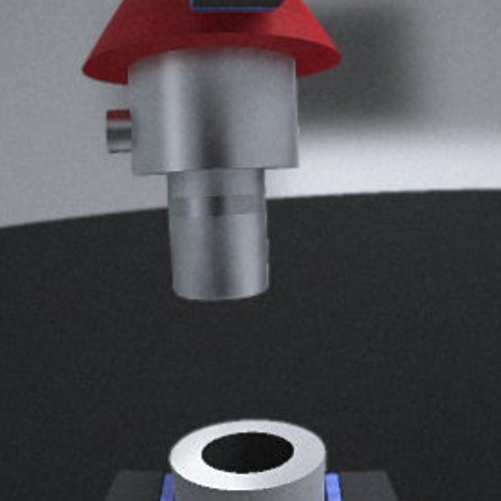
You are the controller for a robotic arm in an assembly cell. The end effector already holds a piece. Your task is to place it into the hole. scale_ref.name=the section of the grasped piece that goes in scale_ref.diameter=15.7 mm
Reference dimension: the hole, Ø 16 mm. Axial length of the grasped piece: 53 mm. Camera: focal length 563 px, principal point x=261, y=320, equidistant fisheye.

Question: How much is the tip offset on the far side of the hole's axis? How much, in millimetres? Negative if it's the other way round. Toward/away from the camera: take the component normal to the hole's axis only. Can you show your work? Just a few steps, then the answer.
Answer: Tip at x=221, y=290, hole at x=247, y=451
Gap along the axis ≈ 27.3 mm
Pushed straight in, it lands at x=230, y=440
Its miss has a component of 11.3 px to the far side
Scale that way ≈ 2.48 px/mm
Offset = 11.3 / 2.48 = 4.6 mm
Answer: 4.6

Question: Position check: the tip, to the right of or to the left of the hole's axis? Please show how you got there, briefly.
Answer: Tip at x=221, y=290, hole at x=247, y=451
Gap along the axis ≈ 27.3 mm
Pushed straight in, it lands at x=230, y=440
Its miss has a component of 16.0 px left
Scale that way ≈ 5.71 px/mm
Offset = 16.0 / 5.71 = 2.8 mm
Answer: Left

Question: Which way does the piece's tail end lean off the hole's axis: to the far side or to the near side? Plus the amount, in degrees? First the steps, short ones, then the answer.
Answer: If it were straight, the piece would be seen about 80° from end-on
It's seen about 79° from end-on
Its tail end leans 80 - 79 = 1° to the near side, so its tip points to the far side
Answer: Near side, 1°

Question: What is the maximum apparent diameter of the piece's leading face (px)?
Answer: 90 px

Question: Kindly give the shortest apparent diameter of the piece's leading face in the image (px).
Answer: 18 px

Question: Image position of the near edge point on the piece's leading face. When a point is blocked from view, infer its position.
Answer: x=221, y=299

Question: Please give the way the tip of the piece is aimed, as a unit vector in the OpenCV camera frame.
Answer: [0.04, 0.97, 0.25]

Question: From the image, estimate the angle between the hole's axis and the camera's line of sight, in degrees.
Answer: 64°

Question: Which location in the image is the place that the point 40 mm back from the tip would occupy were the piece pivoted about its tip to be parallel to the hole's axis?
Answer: x=210, y=48
